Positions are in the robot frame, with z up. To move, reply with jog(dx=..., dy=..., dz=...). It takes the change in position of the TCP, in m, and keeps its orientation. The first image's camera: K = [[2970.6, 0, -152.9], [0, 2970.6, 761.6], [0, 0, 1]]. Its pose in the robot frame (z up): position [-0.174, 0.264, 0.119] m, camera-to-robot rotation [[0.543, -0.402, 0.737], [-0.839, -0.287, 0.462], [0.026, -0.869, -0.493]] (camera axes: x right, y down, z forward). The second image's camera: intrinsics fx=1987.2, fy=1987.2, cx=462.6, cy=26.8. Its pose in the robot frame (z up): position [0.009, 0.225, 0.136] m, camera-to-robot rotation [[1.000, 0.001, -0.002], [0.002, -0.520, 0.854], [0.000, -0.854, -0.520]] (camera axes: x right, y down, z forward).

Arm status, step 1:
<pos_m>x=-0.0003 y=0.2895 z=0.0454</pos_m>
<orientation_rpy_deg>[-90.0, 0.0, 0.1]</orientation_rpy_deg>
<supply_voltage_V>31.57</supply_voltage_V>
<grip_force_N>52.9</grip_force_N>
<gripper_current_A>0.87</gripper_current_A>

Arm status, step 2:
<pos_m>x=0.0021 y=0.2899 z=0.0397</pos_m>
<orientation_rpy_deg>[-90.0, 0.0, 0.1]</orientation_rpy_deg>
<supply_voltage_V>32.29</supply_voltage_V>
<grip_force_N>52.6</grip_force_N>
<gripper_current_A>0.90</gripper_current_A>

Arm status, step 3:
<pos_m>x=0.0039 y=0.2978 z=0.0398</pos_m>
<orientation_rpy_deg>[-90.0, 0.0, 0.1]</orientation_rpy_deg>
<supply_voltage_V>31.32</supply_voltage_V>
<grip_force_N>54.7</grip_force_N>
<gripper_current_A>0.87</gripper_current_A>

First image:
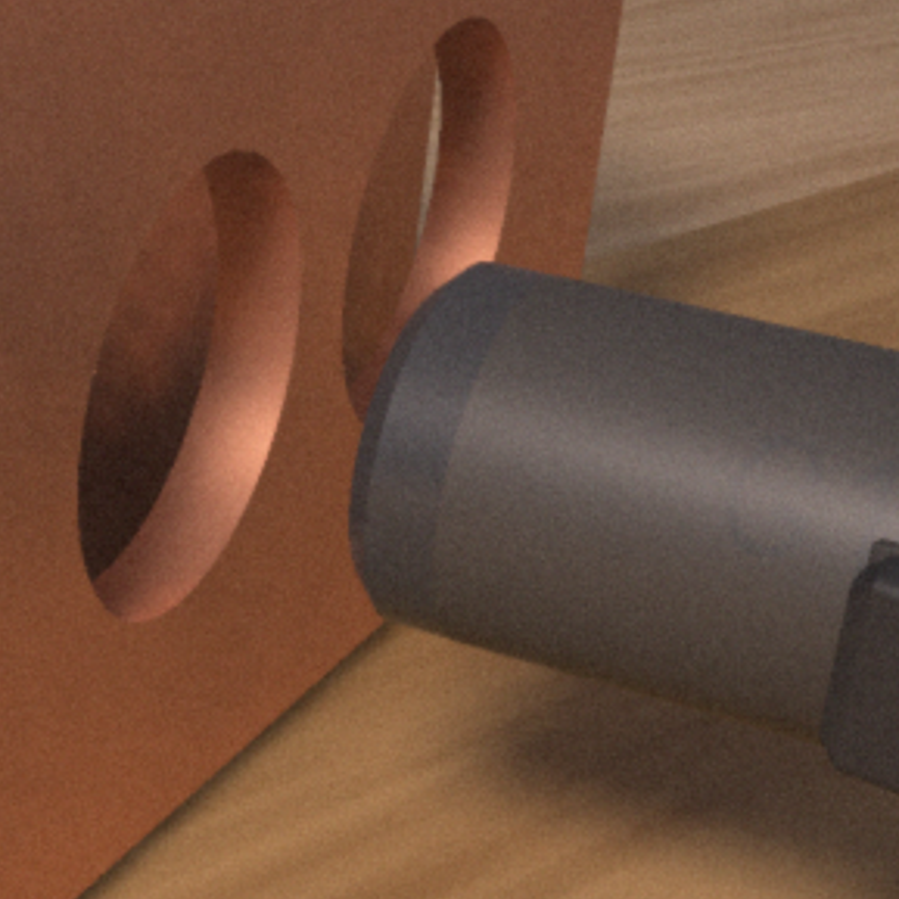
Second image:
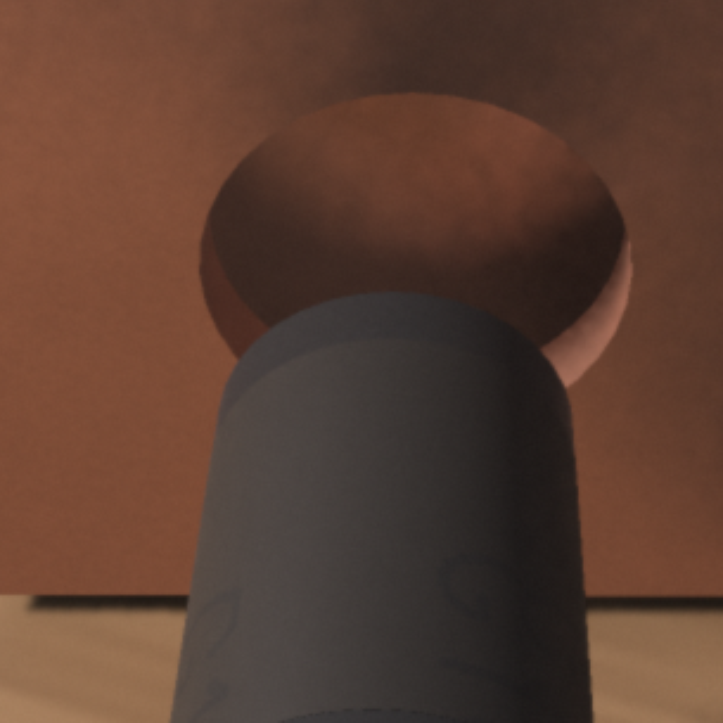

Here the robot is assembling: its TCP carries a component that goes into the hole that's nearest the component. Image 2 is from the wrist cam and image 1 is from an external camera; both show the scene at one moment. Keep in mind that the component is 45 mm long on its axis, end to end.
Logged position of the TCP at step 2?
x=0.0021 y=0.2899 z=0.0397
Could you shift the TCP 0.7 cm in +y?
jog(dx=0.0000, dy=0.0070, dz=0.0000)
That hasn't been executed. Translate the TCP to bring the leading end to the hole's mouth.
jog(dx=0.0010, dy=0.0171, dz=-0.0011)
